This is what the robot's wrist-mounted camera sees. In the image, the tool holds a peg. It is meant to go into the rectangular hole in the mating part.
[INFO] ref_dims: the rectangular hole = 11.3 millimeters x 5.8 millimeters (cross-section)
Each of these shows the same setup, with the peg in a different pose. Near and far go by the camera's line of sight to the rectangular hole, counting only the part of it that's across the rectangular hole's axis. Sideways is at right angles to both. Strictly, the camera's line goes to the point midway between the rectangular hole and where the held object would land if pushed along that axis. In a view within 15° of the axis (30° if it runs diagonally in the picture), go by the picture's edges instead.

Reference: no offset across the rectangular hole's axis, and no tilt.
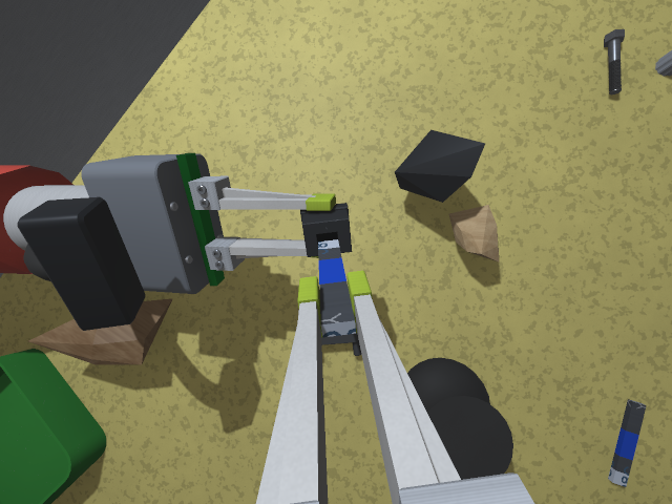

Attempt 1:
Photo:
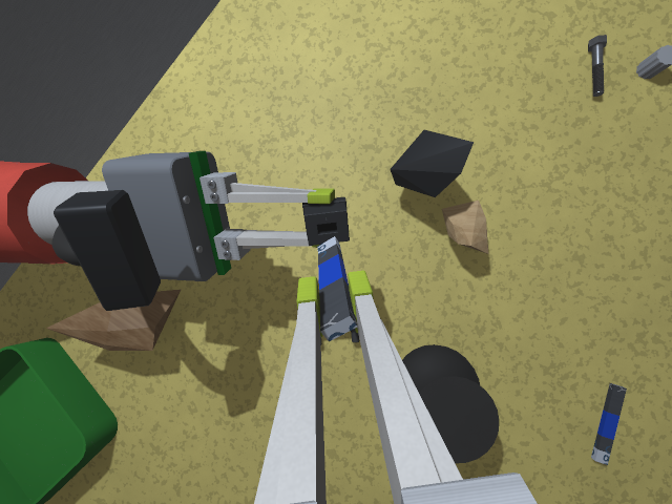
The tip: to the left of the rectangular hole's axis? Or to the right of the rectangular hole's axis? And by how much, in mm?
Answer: Left, 0.4 mm
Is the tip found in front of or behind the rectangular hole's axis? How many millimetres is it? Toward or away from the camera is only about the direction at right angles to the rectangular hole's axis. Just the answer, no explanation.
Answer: In front, 0.3 mm
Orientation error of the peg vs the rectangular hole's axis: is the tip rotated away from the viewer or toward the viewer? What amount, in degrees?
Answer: 0.0°
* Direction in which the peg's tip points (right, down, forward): [-0.07, -0.40, 0.91]

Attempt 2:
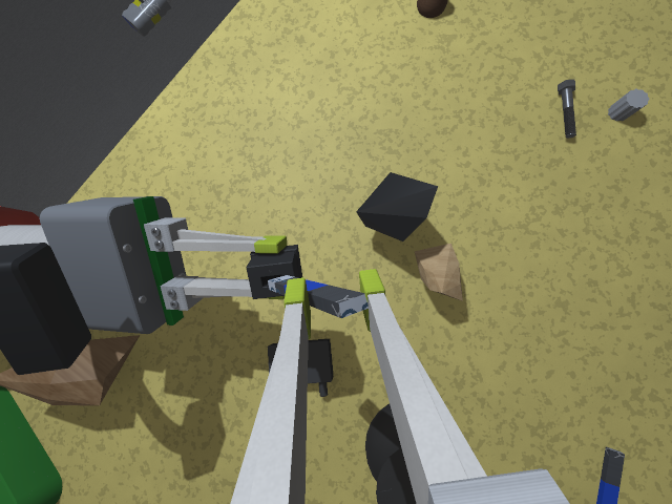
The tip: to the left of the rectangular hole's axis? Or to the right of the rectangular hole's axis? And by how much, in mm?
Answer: Right, 3.1 mm
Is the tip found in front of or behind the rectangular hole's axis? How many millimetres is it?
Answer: In front, 6.3 mm
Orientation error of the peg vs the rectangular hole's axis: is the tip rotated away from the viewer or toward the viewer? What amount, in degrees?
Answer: Away, 24.8°
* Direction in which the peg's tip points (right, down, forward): [-0.51, -0.02, 0.86]

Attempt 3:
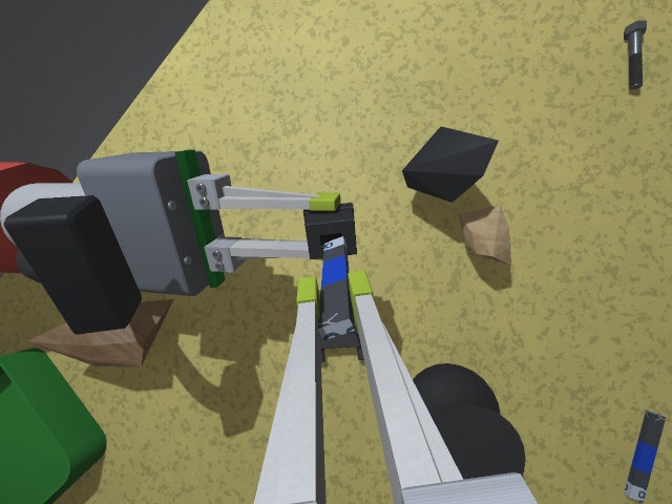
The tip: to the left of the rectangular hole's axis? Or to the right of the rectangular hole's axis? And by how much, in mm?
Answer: Right, 1.8 mm
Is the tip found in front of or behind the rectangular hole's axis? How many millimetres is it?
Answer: Behind, 1.7 mm
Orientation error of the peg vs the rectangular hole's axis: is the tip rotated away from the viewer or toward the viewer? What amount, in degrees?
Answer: Toward, 0.2°
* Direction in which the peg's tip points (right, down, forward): [0.00, -0.41, 0.91]

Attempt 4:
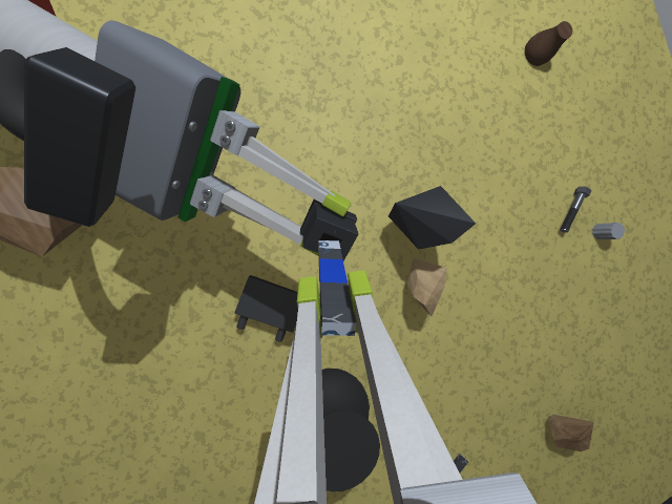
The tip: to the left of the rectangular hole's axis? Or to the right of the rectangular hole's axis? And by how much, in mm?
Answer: Left, 1.5 mm
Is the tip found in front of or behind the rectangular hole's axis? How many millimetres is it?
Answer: In front, 3.8 mm
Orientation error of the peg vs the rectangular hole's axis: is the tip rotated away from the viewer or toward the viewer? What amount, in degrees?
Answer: Away, 5.8°
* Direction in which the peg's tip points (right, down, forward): [-0.07, -0.40, 0.91]

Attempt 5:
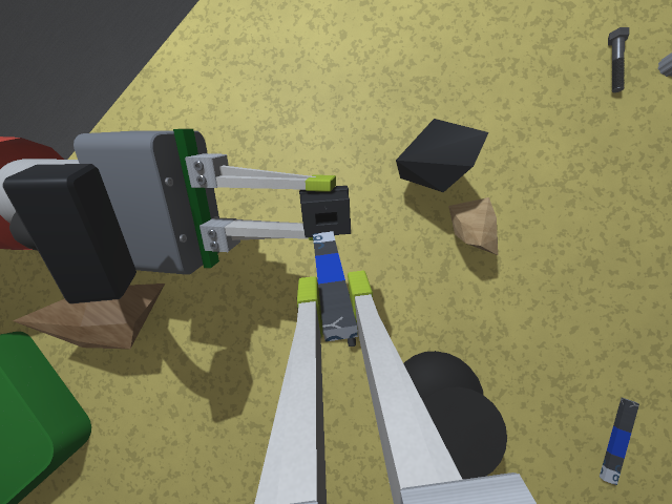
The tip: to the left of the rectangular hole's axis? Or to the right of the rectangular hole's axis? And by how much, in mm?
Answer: Left, 2.7 mm
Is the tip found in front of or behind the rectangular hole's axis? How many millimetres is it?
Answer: Behind, 6.1 mm
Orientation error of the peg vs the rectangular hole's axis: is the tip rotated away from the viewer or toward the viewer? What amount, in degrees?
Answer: Toward, 5.7°
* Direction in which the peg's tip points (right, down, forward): [-0.12, -0.48, 0.87]

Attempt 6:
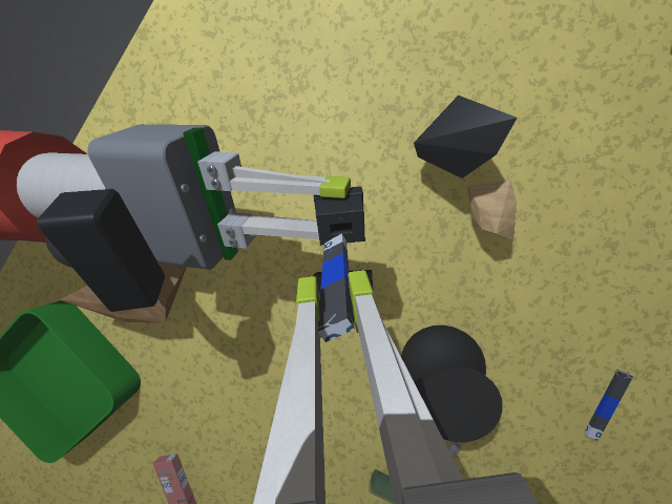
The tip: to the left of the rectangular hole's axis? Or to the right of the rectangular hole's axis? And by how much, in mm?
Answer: Left, 3.5 mm
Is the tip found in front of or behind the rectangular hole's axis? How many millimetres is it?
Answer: Behind, 1.6 mm
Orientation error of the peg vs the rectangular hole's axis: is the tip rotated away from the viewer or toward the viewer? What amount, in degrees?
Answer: Away, 10.0°
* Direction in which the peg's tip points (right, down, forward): [0.00, -0.43, 0.90]

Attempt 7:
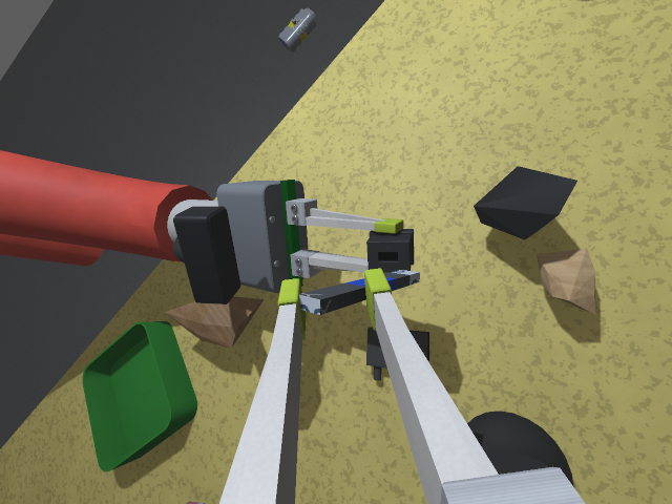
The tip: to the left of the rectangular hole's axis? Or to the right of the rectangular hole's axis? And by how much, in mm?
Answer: Right, 13.1 mm
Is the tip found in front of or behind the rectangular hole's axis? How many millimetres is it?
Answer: In front, 3.7 mm
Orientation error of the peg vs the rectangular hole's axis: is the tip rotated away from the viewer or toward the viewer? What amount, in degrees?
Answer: Away, 5.0°
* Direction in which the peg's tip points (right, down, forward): [0.66, -0.07, 0.75]
